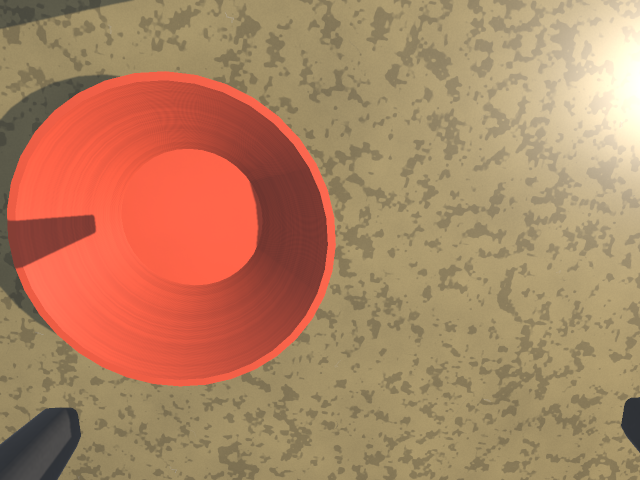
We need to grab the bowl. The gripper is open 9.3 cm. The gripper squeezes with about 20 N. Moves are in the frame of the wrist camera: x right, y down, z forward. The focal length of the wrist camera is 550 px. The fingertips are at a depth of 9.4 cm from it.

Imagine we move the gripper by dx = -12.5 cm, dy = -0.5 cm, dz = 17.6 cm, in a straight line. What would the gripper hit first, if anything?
Nothing

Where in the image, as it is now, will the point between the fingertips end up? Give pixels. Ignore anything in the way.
(77, 291)

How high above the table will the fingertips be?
2.3 cm

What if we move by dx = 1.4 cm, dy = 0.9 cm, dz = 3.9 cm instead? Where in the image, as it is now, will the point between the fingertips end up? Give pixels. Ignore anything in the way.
(399, 405)

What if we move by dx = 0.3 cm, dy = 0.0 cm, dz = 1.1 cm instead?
(365, 400)

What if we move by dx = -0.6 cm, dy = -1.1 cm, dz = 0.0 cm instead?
(317, 353)
